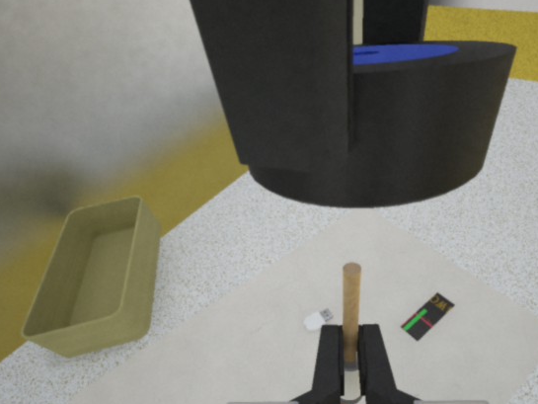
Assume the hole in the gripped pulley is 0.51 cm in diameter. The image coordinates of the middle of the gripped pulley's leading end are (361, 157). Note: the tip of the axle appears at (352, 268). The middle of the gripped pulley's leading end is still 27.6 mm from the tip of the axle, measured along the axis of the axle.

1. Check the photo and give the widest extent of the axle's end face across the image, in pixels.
19
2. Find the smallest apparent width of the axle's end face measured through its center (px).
12
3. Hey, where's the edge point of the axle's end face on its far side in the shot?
(352, 262)
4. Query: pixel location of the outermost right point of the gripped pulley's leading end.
(478, 153)
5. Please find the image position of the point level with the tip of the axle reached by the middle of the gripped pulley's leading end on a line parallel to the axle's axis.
(357, 270)
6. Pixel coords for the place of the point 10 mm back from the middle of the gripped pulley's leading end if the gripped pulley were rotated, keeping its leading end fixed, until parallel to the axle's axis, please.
(364, 94)
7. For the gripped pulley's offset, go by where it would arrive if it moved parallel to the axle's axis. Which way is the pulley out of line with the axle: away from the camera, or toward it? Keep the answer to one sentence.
It is out of line toward the camera.
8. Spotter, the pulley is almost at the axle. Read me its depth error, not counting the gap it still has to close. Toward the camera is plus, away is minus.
+0.7 mm
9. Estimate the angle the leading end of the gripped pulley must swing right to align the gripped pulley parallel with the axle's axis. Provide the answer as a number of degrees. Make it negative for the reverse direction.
-2
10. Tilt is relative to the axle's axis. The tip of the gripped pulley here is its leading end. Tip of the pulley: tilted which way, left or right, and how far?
2° to the right
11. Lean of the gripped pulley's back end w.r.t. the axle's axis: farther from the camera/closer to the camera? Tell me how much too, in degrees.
1° farther
